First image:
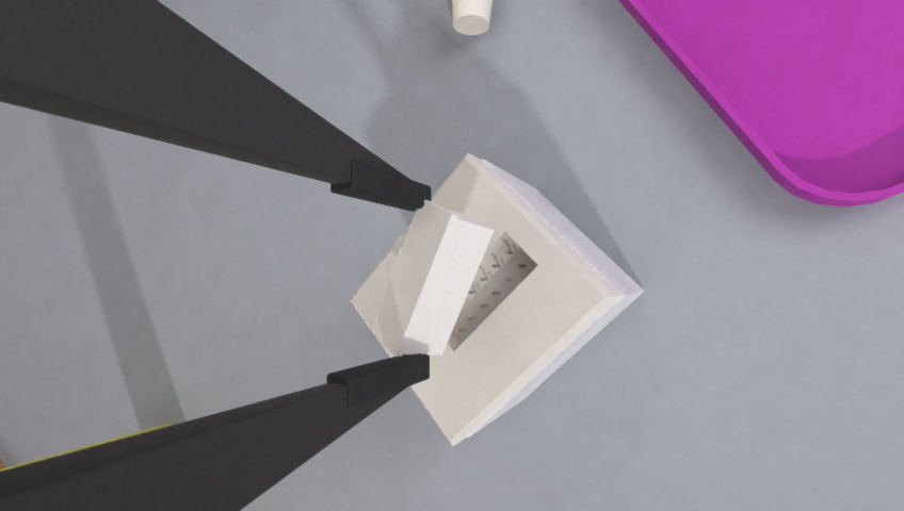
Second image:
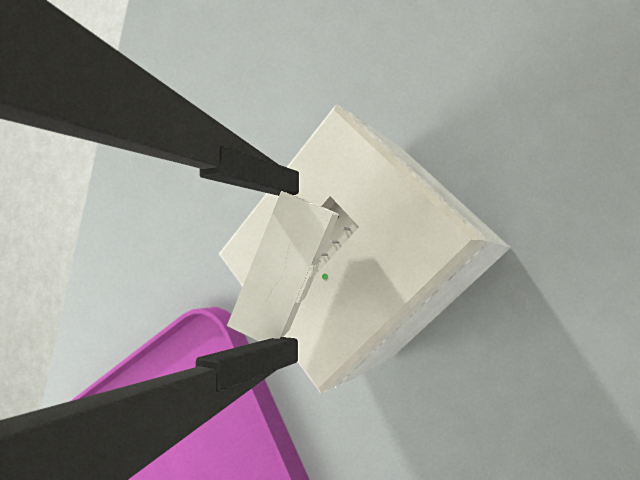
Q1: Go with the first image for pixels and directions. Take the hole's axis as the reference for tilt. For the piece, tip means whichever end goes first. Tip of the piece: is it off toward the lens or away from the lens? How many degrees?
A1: Toward the lens, 19°
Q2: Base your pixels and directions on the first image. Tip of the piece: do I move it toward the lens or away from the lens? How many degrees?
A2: Away from the lens, 19°
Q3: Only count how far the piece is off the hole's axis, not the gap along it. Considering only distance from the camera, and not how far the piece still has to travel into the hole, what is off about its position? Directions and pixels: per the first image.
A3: It is too far from the camera
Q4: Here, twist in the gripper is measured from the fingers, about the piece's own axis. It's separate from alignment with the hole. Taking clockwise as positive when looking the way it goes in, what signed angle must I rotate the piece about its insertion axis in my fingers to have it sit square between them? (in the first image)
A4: -24°
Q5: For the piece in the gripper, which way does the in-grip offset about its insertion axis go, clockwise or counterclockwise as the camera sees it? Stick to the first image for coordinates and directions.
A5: clockwise
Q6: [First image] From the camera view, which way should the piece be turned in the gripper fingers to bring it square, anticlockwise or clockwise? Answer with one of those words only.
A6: anticlockwise
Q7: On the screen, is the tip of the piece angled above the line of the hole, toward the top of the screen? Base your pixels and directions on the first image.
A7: No
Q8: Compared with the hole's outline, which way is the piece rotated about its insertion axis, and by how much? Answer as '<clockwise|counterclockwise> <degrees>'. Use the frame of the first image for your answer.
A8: counterclockwise 20
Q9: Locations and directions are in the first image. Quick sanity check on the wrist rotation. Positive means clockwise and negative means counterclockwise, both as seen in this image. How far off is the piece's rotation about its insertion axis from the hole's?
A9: -20°
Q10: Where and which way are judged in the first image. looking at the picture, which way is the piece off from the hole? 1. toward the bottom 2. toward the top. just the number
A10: 2
